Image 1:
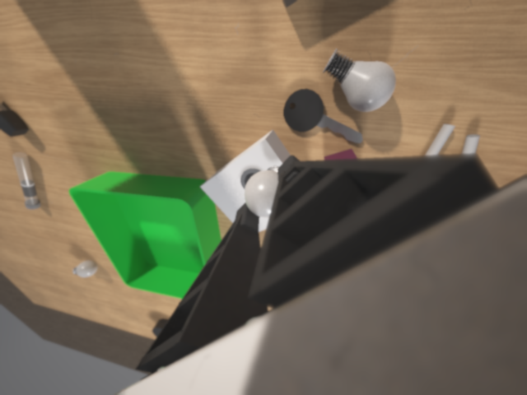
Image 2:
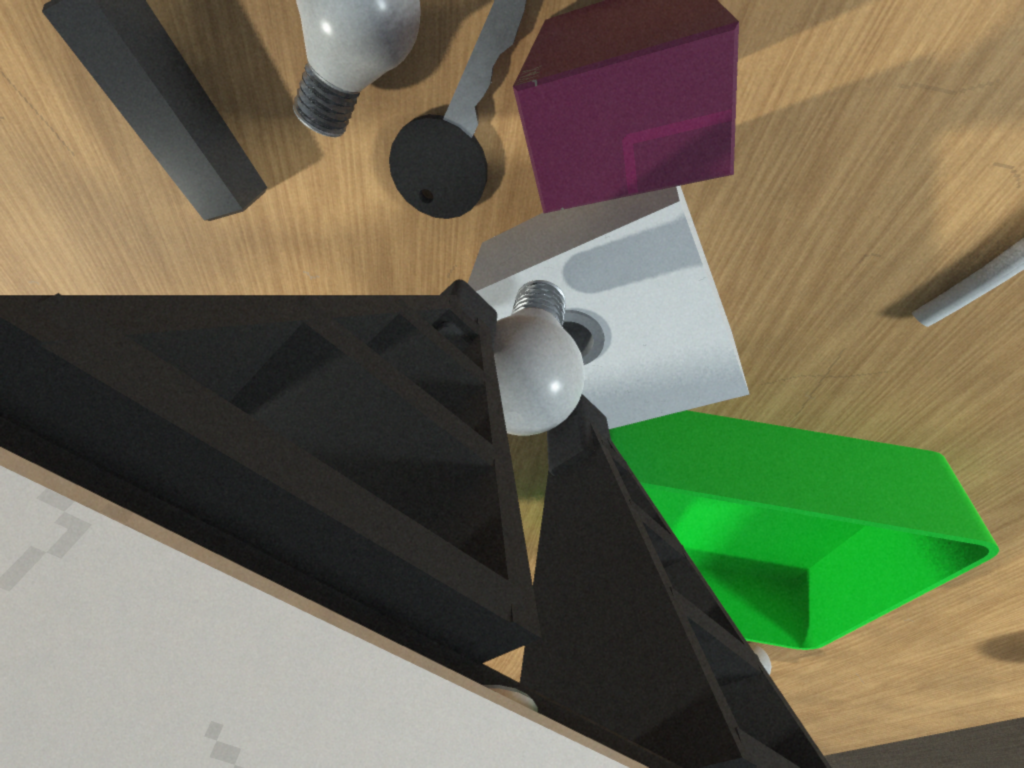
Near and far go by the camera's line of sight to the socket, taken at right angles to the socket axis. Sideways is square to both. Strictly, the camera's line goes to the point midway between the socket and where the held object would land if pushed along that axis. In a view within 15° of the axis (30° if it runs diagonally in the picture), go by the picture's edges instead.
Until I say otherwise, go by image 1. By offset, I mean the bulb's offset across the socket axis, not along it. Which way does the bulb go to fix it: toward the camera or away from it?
Away from the camera, 14.3 mm.
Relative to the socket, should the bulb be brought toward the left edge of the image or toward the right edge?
It should be brought toward the left edge.
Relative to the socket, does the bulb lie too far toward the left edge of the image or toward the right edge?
It lies too far toward the right edge.
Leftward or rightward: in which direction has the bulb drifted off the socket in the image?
Rightward
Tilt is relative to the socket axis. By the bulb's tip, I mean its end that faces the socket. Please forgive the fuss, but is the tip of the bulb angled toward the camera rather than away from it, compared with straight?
No
